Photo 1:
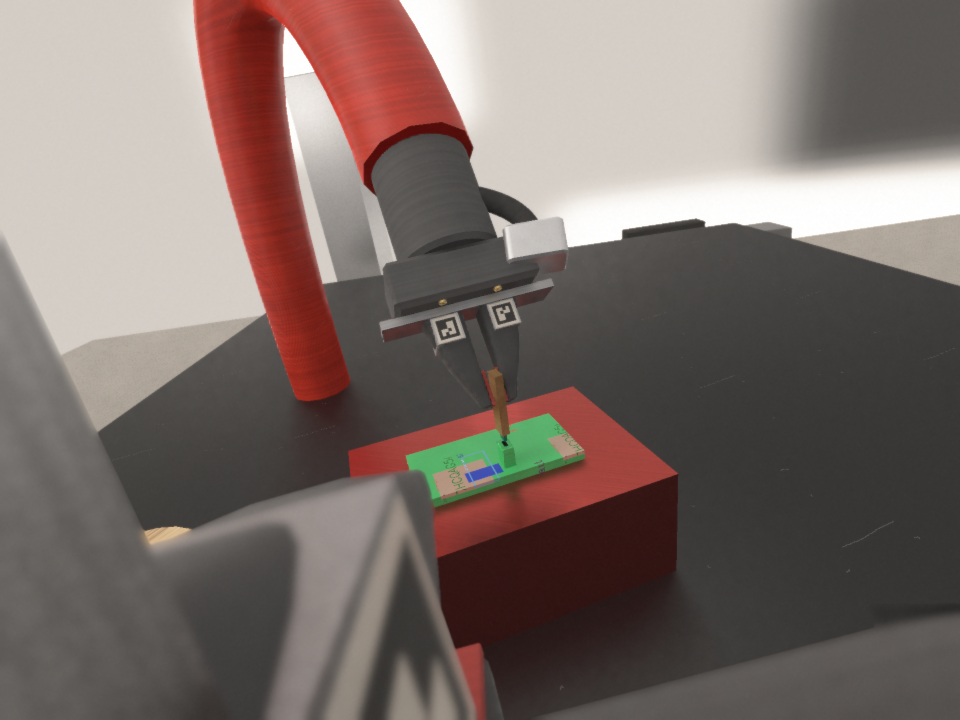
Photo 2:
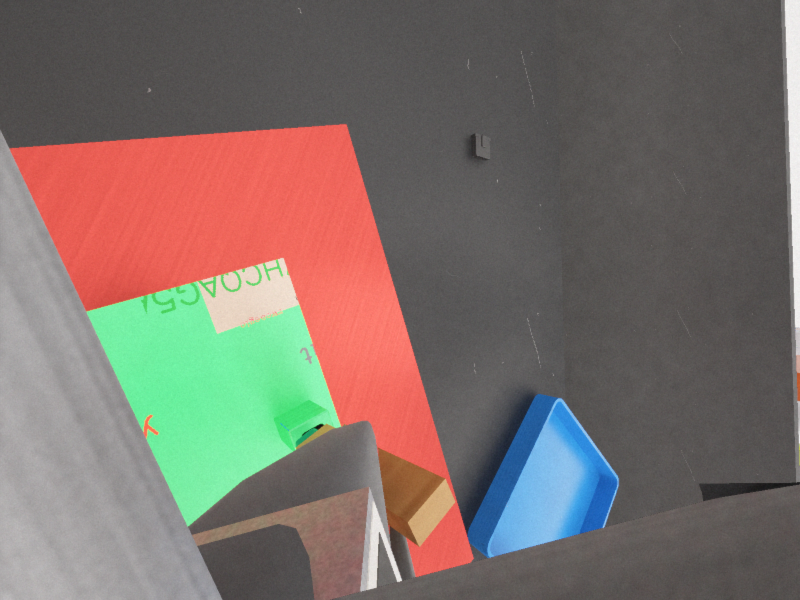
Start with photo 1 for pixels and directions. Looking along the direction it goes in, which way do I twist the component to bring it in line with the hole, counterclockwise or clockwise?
Twist it 7.0° clockwise.
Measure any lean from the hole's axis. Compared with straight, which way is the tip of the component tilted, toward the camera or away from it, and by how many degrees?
Away from the camera, 4.6°
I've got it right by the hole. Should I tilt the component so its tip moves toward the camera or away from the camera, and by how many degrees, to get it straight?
Tip toward the camera, 4.6°
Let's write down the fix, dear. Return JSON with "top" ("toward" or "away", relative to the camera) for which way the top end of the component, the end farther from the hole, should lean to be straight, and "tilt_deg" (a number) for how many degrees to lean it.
{"top": "away", "tilt_deg": 4.6}
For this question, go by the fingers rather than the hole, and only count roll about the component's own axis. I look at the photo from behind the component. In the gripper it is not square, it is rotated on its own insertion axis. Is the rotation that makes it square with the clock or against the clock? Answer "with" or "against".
with
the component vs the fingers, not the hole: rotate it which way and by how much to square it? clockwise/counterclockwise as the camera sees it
clockwise, 6.0°
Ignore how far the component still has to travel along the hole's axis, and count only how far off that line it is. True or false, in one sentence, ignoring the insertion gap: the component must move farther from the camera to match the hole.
False, it must not move farther from the camera.
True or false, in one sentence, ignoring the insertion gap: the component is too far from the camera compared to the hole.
True, it is too far from the camera.
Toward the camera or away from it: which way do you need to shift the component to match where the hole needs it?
Toward
